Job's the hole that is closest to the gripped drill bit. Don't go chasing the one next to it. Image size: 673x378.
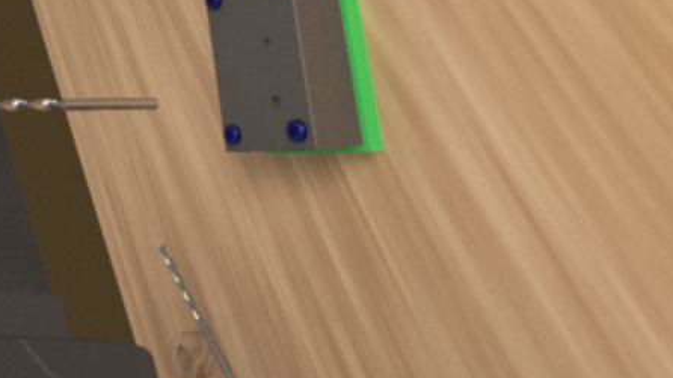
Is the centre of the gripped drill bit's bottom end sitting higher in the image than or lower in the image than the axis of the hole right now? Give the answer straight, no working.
higher
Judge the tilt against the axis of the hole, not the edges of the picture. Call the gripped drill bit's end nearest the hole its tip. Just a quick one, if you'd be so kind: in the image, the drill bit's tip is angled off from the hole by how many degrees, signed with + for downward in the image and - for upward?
+2.9°
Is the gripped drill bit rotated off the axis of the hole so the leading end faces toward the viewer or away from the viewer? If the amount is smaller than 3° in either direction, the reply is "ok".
toward
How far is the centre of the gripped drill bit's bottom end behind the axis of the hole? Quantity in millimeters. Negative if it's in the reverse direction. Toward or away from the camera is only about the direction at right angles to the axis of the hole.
-2.8
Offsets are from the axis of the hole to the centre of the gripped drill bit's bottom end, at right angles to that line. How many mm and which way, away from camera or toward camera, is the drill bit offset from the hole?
2.8 mm toward the camera.
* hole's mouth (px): (275, 102)
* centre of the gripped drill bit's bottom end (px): (156, 103)
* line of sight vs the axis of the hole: 47.2°
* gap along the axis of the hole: 43.6 mm
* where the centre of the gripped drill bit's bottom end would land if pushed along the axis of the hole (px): (282, 95)
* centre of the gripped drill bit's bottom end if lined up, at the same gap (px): (151, 110)
